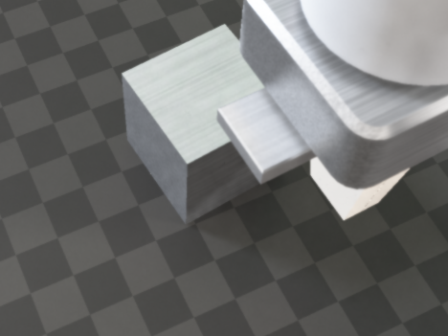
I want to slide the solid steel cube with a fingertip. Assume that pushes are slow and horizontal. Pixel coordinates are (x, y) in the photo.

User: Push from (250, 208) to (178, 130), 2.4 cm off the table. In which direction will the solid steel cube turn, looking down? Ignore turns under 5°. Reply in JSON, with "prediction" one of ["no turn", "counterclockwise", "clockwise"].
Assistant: {"prediction": "clockwise"}
